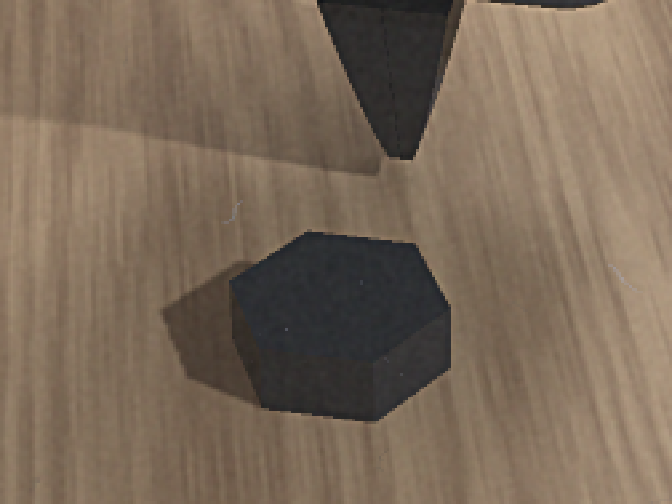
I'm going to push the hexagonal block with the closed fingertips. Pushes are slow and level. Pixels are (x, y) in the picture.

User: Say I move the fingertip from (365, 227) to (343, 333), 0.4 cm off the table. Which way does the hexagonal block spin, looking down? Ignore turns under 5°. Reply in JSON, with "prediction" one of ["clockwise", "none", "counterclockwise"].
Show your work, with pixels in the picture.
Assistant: In the picture, it goes mostly down.
The center of mass is at (340, 324). Projected to the push's height, it's at (340, 336).
The push's line passes through the center of mass.
Pushing down, through the center of mass, slides it with almost no turn.
Answer: {"prediction": "none"}
